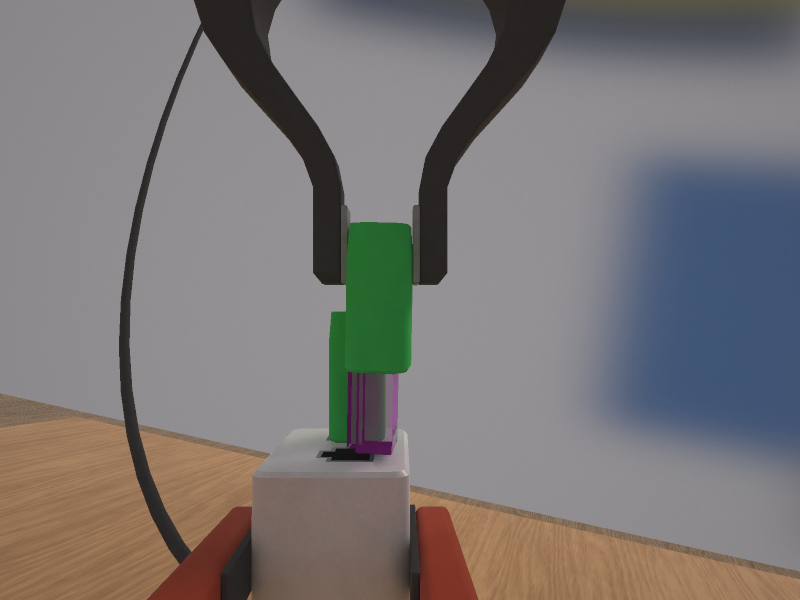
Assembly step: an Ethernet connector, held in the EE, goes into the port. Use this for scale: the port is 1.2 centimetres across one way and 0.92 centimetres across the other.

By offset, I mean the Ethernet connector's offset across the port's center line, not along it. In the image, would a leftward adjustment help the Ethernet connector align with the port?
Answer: Yes

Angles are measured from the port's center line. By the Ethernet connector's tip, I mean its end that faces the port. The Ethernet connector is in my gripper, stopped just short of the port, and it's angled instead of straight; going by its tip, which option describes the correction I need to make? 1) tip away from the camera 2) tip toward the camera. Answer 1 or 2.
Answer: 2

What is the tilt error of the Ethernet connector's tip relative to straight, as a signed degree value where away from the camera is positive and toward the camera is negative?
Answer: +2°

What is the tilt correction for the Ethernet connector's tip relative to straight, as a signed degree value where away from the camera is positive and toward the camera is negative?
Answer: -2°
